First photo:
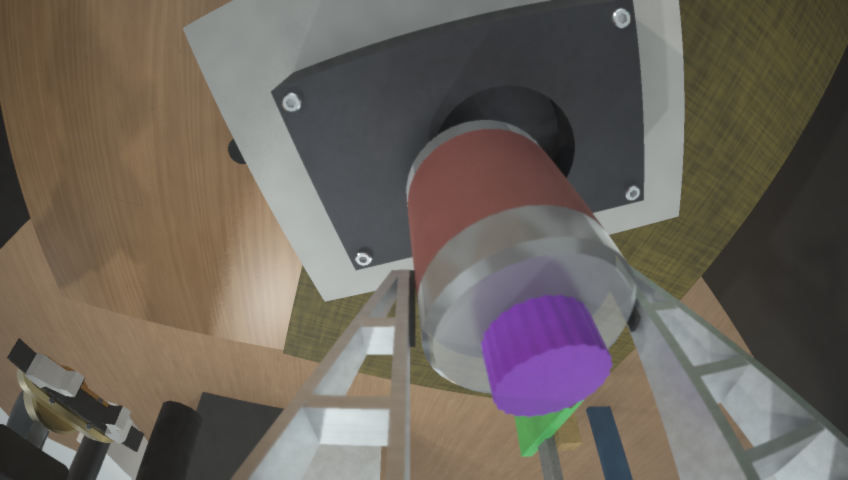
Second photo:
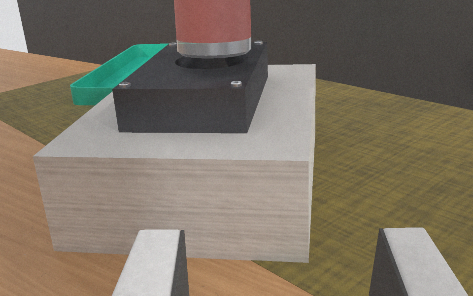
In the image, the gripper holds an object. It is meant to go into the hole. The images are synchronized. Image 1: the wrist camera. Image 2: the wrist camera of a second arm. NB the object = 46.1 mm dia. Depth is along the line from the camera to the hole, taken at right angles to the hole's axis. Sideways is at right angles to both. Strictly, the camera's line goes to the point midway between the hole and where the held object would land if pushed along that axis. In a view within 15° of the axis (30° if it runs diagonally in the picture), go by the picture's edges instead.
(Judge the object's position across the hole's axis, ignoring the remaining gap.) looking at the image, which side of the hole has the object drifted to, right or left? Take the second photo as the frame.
right

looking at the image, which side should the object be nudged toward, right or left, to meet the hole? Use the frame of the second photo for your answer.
left

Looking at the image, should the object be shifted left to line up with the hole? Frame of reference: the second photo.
Yes

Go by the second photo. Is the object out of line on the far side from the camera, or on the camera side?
On the camera side, 12 mm.

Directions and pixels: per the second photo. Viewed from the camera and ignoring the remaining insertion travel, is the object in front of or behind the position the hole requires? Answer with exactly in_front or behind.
in_front

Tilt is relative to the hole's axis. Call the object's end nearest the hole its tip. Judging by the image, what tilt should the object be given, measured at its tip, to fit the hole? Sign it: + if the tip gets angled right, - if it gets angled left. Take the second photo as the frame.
2°

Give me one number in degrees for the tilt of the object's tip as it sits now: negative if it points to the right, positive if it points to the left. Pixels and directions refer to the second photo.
+2°

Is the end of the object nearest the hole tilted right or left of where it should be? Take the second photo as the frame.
left

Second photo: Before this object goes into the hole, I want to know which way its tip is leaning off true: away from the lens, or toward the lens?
Toward the lens
